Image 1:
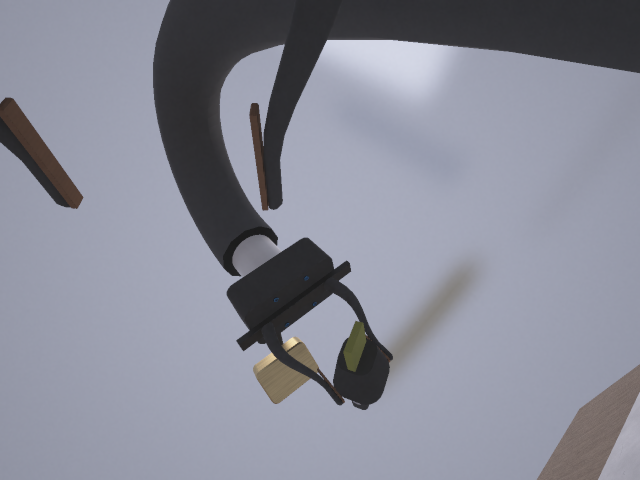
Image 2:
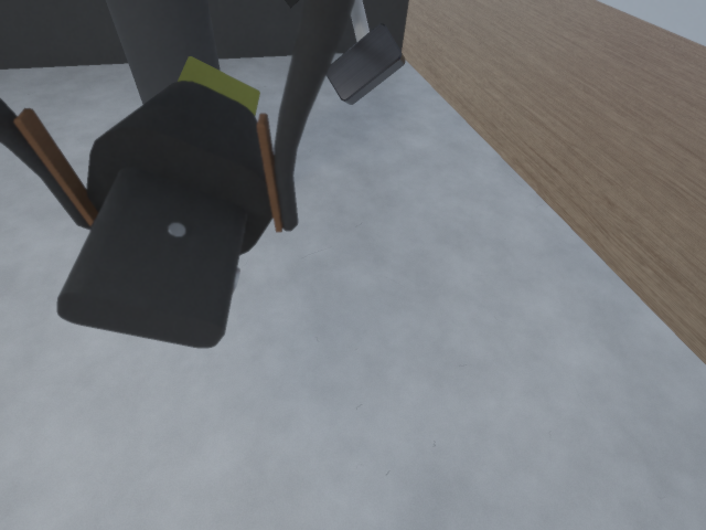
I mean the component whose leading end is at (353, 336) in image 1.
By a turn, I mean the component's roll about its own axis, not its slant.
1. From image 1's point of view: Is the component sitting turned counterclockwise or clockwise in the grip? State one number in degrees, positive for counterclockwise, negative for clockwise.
+29.4

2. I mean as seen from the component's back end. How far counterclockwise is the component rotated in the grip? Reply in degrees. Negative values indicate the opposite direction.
-29.4
